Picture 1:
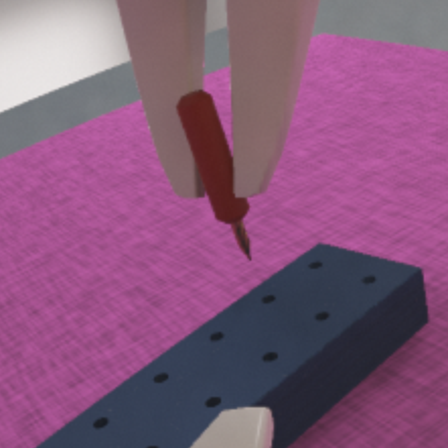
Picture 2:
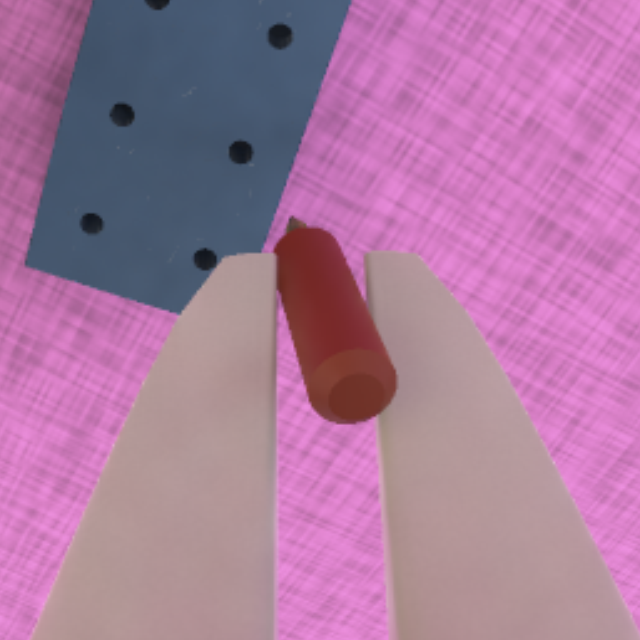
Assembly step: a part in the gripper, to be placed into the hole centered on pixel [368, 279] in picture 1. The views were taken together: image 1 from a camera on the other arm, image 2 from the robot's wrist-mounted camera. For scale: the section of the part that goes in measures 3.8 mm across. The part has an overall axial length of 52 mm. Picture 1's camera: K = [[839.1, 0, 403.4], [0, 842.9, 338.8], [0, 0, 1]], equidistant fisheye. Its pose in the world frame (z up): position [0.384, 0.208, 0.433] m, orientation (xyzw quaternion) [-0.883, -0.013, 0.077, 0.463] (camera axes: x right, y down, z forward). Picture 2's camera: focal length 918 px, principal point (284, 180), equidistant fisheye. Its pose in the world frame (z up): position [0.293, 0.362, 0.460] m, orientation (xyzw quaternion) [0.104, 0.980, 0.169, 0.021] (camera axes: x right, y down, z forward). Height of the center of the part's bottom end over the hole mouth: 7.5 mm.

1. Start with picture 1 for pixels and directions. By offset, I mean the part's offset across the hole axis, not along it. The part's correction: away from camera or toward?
Toward the camera.

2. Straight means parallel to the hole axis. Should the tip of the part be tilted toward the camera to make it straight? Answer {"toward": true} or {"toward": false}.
{"toward": false}

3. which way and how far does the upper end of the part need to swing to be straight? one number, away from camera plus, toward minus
-5°

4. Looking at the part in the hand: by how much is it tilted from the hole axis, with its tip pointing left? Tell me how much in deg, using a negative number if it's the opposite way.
-6

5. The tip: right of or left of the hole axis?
left

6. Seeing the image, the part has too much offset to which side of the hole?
The left
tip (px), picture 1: (250, 260)
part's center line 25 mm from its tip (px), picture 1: (222, 183)
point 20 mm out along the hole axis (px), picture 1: (358, 217)
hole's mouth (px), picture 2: (91, 223)
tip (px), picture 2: (291, 217)
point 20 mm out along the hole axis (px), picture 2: (66, 272)
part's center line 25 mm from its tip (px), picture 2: (316, 287)
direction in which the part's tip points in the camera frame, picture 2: [-0.13, -0.35, 0.93]
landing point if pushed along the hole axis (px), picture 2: (291, 201)
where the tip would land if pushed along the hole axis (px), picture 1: (255, 282)
